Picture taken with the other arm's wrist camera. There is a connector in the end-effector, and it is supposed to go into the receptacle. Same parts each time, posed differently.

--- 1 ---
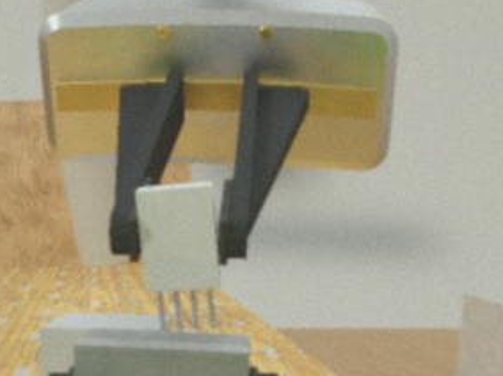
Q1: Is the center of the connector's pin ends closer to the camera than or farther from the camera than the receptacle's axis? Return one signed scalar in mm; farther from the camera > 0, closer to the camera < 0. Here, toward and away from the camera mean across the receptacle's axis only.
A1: 2.6
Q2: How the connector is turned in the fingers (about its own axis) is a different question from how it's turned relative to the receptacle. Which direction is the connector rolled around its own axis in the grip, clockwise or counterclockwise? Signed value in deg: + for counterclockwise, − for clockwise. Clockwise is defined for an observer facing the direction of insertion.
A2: 0.4
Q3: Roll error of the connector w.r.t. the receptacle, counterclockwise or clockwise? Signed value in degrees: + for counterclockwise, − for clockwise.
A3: 0.0
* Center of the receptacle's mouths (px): x=165, y=334
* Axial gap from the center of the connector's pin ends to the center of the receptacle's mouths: 0.8 mm

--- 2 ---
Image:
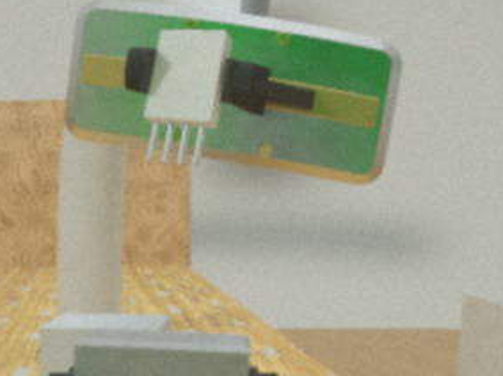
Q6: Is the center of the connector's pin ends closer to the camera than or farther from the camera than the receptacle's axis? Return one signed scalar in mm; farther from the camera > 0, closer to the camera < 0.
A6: 8.0
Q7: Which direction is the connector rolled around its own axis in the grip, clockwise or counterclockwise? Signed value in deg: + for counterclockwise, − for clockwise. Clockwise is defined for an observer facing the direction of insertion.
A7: -14.9
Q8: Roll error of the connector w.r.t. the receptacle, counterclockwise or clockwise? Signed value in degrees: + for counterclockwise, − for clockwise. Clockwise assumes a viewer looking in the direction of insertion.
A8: -15.0
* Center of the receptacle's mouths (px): x=165, y=334
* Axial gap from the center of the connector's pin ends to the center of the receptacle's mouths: 35.7 mm

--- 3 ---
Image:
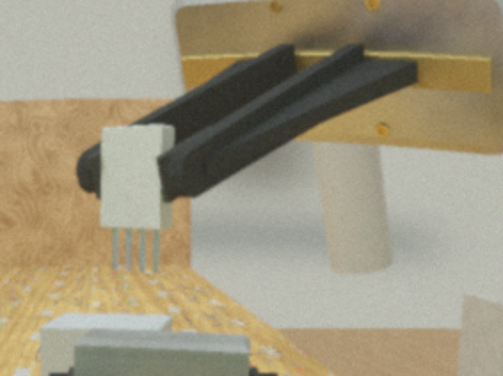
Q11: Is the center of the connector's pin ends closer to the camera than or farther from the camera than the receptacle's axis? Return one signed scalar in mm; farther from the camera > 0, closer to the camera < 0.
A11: 4.5
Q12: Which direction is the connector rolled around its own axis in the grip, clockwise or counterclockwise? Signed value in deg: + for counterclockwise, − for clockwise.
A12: -0.1
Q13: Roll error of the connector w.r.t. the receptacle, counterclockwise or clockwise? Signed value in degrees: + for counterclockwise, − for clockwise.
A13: -26.2
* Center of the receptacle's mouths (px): x=165, y=334
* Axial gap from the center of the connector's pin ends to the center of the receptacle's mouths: 12.7 mm
